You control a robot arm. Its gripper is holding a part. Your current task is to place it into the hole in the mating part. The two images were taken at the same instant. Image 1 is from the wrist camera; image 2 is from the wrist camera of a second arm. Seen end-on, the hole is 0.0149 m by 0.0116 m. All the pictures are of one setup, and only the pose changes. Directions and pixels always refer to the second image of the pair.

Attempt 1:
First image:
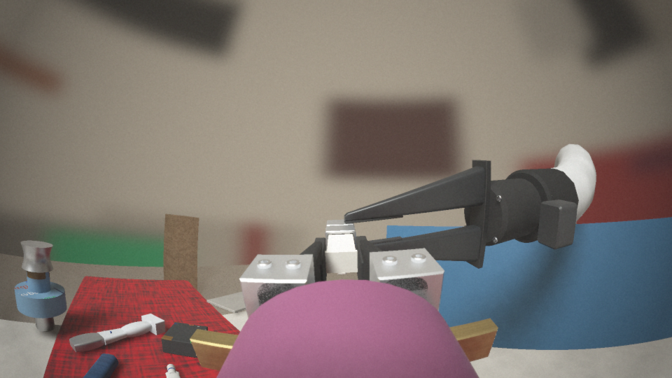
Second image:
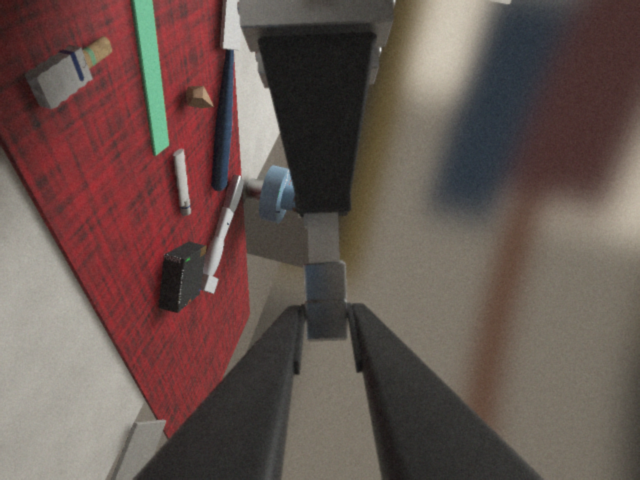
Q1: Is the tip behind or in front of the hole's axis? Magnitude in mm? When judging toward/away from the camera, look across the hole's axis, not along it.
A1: 0 mm
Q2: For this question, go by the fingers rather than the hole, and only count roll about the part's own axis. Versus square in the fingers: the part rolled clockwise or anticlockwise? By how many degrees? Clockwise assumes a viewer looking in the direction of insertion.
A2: 0 degrees
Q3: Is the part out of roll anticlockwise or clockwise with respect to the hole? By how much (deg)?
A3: 0 degrees
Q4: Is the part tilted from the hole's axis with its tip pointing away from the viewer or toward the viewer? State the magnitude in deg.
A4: 0 degrees
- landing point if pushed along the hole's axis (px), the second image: [324, 262]

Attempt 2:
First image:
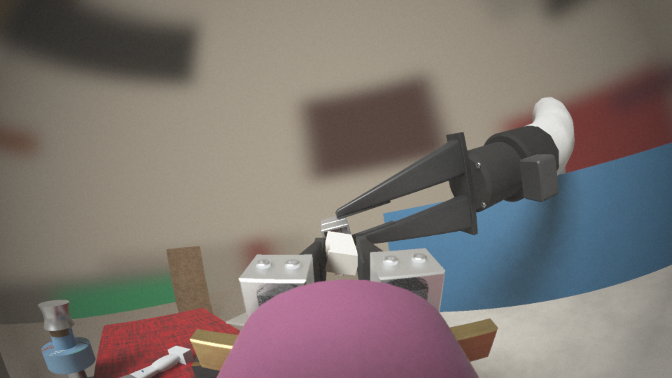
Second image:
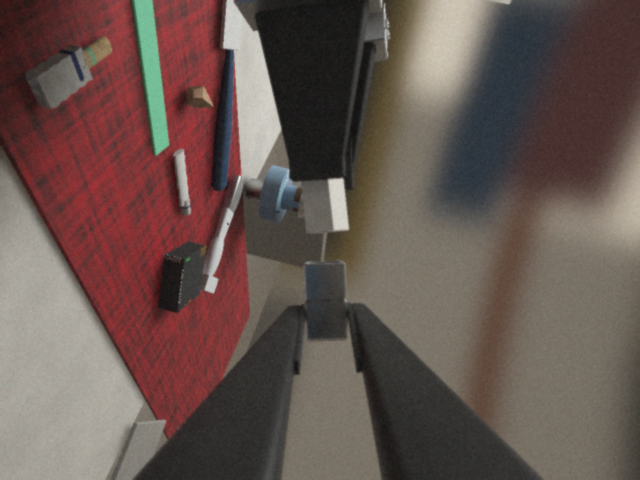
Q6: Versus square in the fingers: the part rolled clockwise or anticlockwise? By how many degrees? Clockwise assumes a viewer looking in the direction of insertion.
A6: 14 degrees clockwise
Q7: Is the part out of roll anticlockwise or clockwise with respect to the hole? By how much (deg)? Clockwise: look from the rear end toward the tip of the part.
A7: 25 degrees clockwise
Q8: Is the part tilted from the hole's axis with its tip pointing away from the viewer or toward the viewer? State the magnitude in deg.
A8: 0 degrees
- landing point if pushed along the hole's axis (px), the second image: [329, 262]

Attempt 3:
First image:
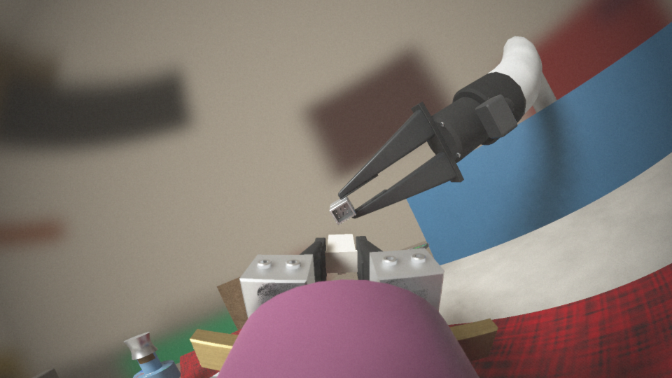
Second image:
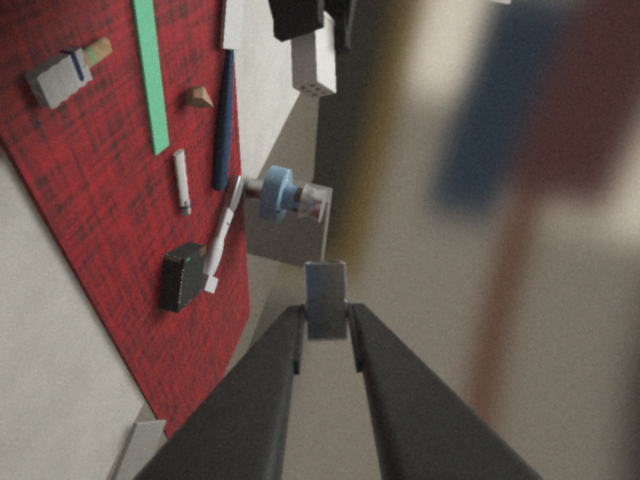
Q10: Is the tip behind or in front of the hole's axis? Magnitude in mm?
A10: 4 mm behind
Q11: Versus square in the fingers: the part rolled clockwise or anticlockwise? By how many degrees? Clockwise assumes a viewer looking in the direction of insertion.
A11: 0 degrees
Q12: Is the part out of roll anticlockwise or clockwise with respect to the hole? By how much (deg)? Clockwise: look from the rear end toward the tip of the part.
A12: 29 degrees clockwise
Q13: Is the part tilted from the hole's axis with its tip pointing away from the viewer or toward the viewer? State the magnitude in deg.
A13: 0 degrees
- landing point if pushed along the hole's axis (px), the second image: [320, 261]

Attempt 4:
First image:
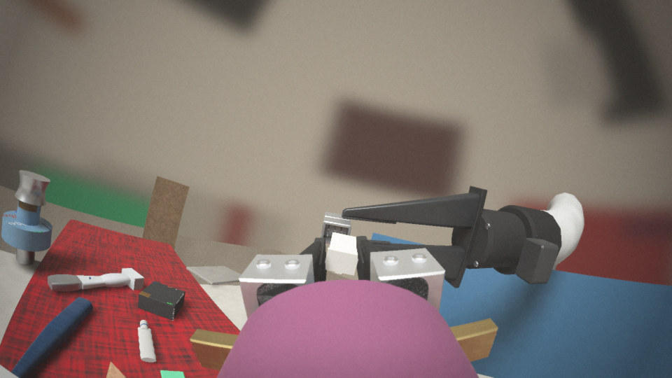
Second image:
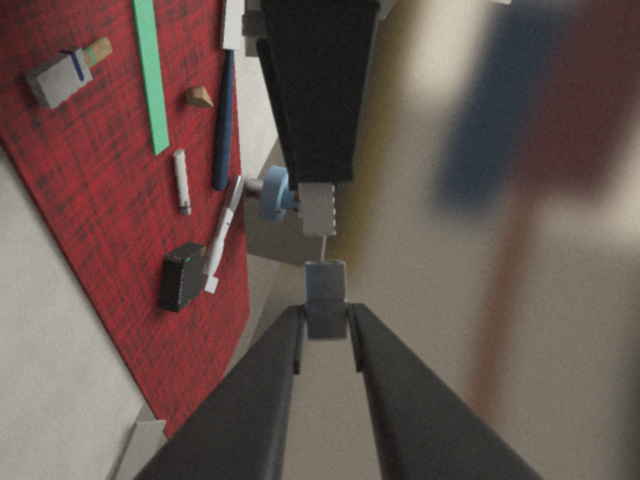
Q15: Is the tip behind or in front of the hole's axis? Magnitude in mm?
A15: 5 mm in front
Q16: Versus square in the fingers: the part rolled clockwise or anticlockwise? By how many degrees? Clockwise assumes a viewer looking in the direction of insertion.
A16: 14 degrees clockwise
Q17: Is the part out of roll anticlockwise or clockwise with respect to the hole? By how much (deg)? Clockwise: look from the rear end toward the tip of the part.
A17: 2 degrees clockwise
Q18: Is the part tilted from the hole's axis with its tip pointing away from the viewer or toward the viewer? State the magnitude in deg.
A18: 3 degrees toward
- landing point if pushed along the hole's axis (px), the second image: [321, 262]
